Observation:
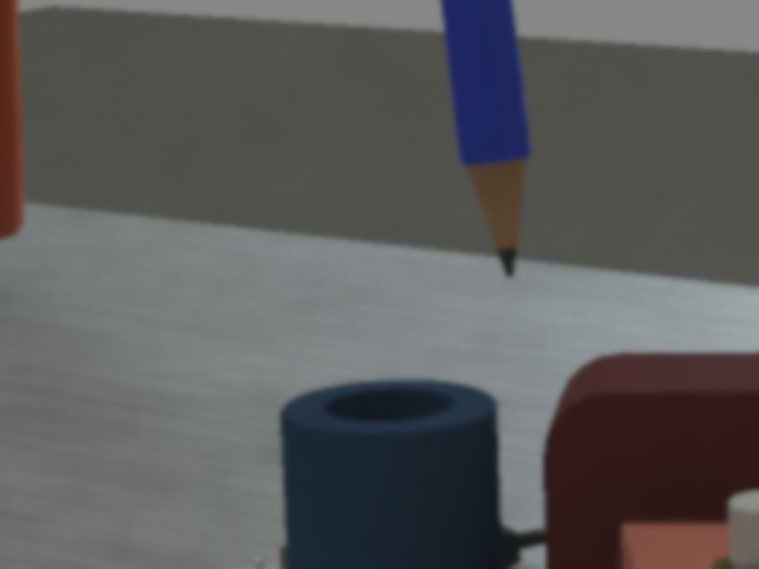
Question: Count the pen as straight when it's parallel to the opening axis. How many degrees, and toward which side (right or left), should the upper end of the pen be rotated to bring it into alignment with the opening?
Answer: 5° to the right
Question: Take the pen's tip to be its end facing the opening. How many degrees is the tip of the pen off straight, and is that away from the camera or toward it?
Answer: 6°, toward the camera
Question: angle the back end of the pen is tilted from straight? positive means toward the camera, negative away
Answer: -6°
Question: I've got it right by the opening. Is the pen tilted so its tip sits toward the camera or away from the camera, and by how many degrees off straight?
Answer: Tip toward the camera, 6°
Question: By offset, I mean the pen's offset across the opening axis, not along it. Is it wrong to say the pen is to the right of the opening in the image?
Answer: No
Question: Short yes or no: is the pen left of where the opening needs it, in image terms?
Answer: No
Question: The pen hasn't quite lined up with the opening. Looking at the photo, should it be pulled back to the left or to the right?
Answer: It should be pulled back to the left.
